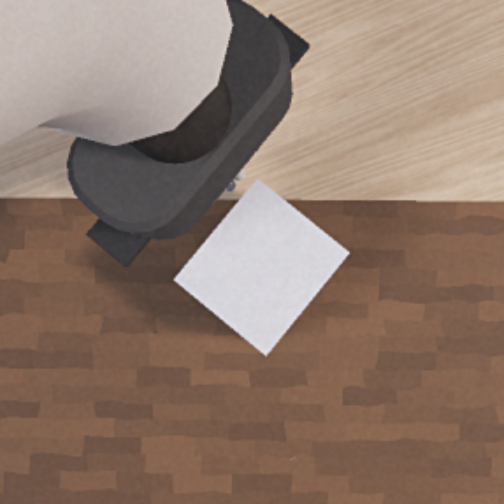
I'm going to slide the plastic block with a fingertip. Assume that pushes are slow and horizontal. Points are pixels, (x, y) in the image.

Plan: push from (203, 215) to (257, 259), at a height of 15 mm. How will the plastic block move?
It slides along with almost no turn.
